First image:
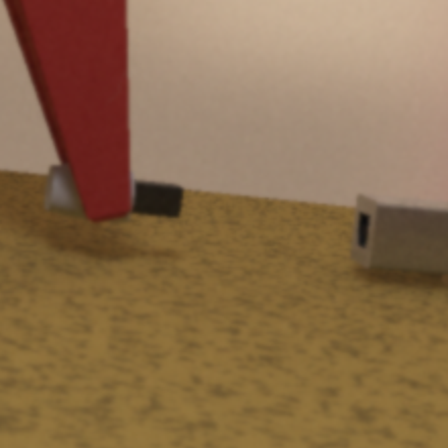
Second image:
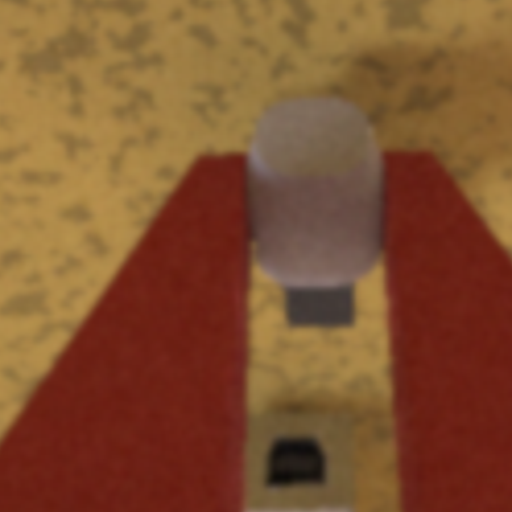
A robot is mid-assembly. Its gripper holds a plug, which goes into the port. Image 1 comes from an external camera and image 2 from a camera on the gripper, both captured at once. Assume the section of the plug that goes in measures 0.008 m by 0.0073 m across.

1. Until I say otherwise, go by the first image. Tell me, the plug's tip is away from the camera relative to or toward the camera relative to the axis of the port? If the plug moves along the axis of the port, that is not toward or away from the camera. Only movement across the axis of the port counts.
away

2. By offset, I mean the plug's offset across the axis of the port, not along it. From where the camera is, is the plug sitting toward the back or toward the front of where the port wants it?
back

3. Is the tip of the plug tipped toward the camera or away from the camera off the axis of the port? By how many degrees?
away, 1 degree

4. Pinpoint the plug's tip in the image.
(179, 201)

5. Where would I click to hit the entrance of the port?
(363, 230)

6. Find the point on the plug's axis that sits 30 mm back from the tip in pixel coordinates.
(52, 188)

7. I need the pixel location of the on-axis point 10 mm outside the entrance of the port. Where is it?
(322, 226)

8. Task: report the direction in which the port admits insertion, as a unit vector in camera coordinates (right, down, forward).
[0.98, 0.09, 0.19]

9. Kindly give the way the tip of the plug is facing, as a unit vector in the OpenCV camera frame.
[0.97, 0.11, 0.20]

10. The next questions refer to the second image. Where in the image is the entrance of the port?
(295, 461)

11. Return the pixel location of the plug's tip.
(320, 303)

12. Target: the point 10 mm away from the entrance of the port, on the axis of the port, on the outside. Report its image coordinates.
(294, 427)

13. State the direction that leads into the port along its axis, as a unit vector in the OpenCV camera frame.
[0.00, 0.59, 0.81]

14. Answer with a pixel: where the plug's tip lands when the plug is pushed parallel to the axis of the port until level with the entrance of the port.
(323, 476)

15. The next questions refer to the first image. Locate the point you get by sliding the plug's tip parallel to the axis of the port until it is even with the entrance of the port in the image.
(359, 217)
